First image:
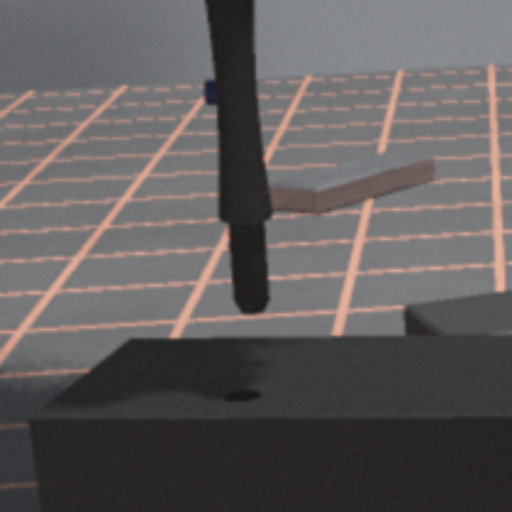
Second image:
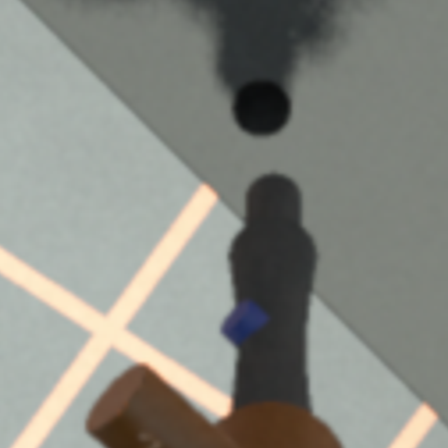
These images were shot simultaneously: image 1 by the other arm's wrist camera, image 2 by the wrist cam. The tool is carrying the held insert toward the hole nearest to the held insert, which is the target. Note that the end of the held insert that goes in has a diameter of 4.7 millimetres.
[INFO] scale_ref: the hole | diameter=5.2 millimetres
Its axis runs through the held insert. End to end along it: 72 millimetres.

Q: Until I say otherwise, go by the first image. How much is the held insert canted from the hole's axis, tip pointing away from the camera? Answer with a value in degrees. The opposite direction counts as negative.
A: 6

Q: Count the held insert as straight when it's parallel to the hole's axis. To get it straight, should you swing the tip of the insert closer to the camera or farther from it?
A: closer

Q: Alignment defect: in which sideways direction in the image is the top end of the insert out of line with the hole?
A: Right

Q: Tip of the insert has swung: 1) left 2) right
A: 1
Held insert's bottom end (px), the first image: x=252, y=311
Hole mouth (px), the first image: x=242, y=396
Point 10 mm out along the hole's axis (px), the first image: x=234, y=323
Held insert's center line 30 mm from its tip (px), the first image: x=235, y=82
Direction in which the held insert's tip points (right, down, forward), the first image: [-0.01, 0.91, 0.42]
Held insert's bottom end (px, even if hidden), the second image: x=273, y=191
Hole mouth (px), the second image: x=261, y=108
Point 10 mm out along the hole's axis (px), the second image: x=263, y=139
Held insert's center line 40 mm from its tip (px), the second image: x=270, y=428
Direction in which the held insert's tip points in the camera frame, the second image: [-0.02, -0.28, 0.96]
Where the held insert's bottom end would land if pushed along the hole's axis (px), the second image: x=271, y=151
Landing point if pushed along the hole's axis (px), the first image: x=262, y=400

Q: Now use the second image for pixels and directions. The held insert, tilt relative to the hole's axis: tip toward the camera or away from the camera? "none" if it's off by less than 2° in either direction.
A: Toward

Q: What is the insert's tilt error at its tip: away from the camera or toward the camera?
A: The tip is off by 6° toward the camera.
